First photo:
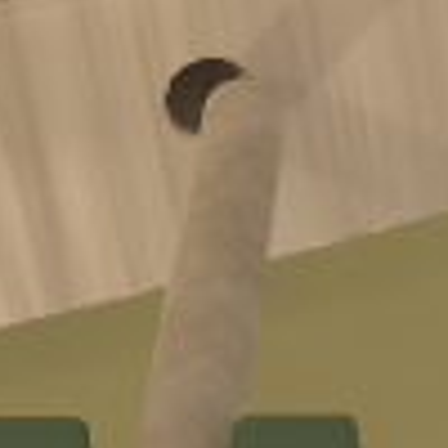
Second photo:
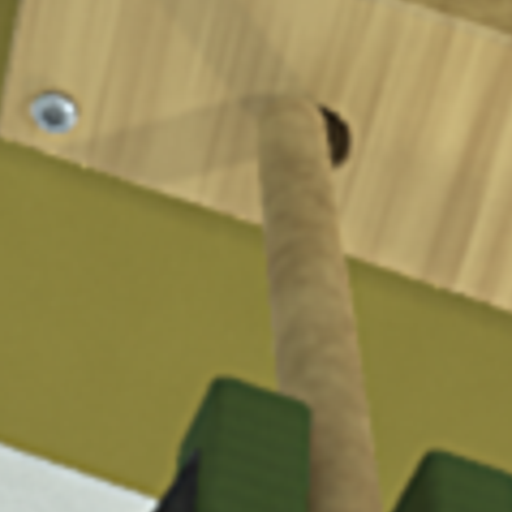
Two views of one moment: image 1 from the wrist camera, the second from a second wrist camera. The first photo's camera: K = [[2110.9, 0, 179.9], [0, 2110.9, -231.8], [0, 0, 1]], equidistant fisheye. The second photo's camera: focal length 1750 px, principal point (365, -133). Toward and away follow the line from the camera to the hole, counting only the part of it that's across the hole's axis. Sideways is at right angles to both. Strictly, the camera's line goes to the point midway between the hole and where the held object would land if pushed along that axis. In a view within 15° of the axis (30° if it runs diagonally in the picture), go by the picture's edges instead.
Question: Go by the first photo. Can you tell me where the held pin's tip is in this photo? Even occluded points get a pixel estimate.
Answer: (246, 110)

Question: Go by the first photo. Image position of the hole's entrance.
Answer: (209, 98)

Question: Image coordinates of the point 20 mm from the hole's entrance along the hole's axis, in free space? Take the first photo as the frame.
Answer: (273, 235)

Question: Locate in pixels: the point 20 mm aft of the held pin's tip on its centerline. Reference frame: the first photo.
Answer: (219, 269)

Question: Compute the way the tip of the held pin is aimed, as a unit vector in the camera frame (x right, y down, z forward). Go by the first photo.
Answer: [0.11, -0.37, 0.92]

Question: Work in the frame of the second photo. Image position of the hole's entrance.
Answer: (314, 138)

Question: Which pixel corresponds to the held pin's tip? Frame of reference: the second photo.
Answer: (289, 123)

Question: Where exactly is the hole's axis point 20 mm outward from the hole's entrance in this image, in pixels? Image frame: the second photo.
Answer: (254, 276)

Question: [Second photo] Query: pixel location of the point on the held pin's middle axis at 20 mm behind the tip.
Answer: (307, 275)

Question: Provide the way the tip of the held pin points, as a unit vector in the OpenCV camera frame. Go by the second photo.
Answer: [-0.11, -0.44, 0.89]

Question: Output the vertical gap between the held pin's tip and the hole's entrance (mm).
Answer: 0.9

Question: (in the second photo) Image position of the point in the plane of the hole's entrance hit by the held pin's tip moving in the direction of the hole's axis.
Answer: (291, 118)

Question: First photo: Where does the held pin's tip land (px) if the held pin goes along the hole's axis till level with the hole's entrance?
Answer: (243, 105)

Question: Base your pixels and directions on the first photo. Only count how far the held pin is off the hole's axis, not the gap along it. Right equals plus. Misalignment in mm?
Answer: 2.0 mm

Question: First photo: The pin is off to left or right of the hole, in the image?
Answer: Right

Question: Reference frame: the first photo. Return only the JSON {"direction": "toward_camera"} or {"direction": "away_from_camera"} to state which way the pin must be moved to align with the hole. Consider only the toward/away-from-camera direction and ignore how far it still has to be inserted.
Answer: {"direction": "toward_camera"}

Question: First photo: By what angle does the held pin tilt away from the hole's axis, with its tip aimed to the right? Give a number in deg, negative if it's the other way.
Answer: 18

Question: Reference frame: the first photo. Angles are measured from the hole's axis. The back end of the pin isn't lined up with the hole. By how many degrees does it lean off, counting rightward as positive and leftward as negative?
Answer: -18°
